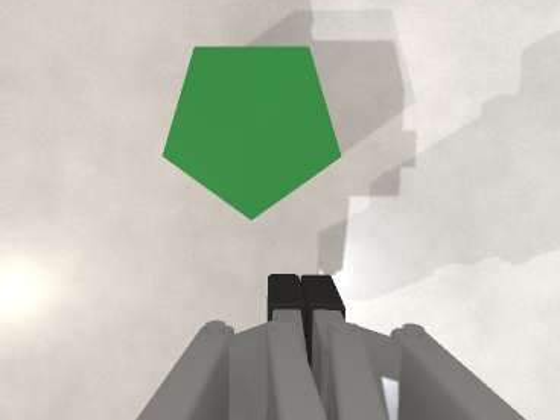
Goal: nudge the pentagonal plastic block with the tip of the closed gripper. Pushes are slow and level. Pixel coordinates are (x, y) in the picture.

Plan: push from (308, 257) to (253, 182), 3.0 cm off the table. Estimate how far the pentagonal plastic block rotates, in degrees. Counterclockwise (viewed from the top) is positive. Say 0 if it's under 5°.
-28

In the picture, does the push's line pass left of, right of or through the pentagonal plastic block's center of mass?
Left of it

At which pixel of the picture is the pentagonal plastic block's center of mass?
(253, 128)
